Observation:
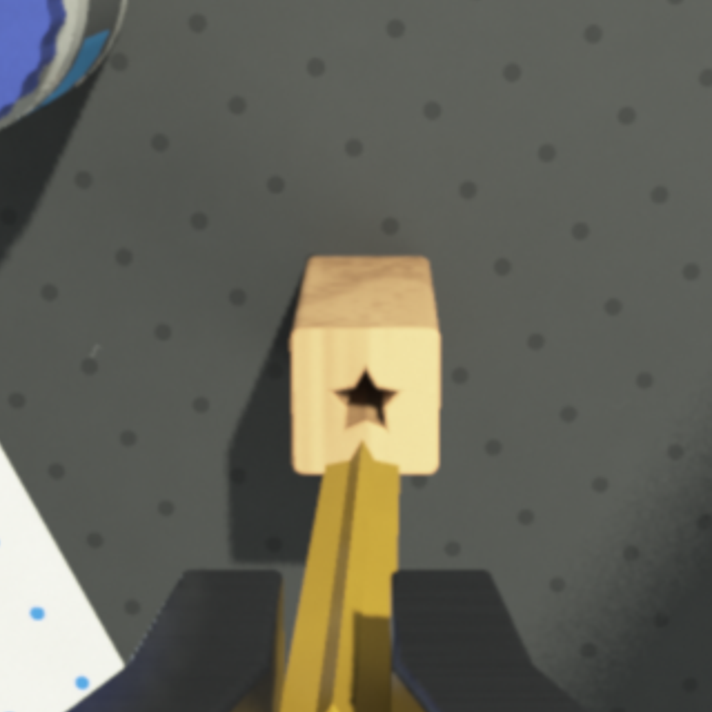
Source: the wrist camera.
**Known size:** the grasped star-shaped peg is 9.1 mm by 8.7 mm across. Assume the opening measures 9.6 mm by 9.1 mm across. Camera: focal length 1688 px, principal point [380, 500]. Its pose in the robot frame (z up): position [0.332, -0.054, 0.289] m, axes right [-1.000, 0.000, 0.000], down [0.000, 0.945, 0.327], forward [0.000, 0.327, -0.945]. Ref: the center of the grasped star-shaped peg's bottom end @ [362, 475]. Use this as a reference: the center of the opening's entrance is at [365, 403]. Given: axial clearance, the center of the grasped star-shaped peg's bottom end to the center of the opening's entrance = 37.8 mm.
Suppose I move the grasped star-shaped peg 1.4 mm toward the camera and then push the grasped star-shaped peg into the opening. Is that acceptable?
Not yet. That move goes the wrong way. Tilt the grasped star-shaped peg's tail end 2° away from the camera, pivoting on its tip. Shift the grasped star-shaped peg 1.4 mm away from the camera. Then guide it straight in.
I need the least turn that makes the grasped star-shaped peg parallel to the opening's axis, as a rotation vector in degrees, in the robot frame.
[-2, -1, 0]
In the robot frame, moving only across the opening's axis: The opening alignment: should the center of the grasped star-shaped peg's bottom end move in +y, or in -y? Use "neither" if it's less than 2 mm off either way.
neither
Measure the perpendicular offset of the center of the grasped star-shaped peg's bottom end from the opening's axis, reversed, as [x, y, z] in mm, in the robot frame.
[0.0, 1.4, 0.0]
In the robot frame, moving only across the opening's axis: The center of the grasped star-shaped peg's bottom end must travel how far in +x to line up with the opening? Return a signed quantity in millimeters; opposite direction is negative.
0.0
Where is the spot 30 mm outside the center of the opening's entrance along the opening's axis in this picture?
[363, 466]
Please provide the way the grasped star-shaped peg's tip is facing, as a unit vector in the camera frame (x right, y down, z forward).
[0.02, -0.29, 0.96]
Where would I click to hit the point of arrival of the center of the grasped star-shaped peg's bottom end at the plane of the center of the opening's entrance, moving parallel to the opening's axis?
[365, 393]
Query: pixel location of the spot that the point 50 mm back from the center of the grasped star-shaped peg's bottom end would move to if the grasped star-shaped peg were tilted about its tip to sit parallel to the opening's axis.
[357, 639]
